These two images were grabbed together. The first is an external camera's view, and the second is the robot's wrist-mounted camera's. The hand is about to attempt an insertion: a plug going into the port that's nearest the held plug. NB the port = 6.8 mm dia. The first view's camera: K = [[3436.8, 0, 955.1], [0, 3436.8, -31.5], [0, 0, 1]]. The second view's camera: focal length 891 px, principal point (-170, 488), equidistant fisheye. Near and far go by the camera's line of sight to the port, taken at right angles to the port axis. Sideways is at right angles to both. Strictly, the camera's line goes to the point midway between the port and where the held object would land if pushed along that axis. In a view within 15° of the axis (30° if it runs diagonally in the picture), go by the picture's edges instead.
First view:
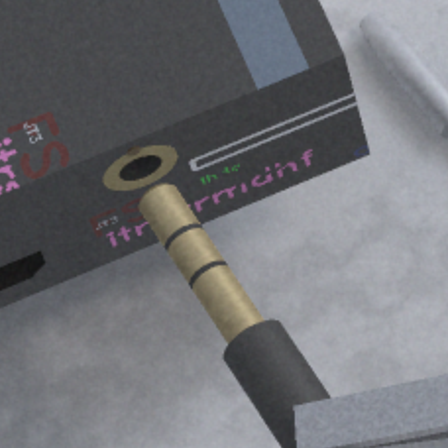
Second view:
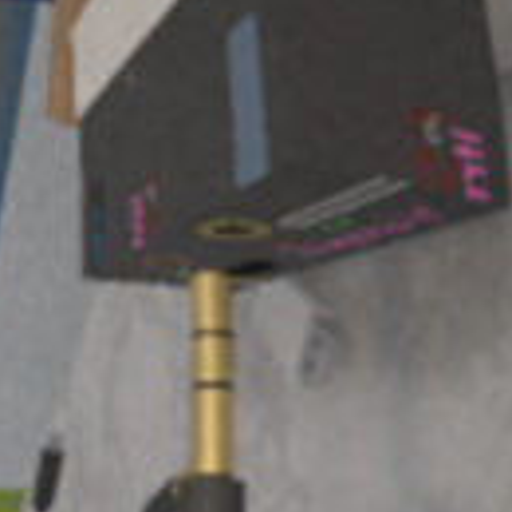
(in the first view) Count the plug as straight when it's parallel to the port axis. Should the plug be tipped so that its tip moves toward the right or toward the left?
Its tip should move toward the right.
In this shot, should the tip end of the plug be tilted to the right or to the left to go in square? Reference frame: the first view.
It should be tilted to the right.
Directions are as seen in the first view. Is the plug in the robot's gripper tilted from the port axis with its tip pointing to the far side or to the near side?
Far side
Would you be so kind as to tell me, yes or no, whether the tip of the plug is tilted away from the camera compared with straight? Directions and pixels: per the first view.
Yes
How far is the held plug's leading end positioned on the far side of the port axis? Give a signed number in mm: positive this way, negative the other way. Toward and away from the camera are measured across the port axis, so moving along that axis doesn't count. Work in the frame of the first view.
-4.2
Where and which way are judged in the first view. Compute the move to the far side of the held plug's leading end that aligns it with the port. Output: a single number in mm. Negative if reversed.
+4.2
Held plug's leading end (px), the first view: (154, 194)
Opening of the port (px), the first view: (140, 168)
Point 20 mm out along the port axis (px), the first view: (186, 275)
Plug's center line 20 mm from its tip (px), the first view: (219, 291)
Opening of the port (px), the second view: (233, 229)
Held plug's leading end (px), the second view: (210, 275)
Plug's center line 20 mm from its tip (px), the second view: (213, 410)
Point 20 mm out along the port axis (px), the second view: (234, 363)
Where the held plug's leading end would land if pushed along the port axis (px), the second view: (209, 226)
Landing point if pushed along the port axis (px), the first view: (137, 154)
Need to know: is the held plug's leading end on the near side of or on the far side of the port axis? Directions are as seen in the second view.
Near side
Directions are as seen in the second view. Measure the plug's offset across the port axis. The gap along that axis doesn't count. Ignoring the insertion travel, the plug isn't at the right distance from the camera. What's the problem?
It's too close to the camera.
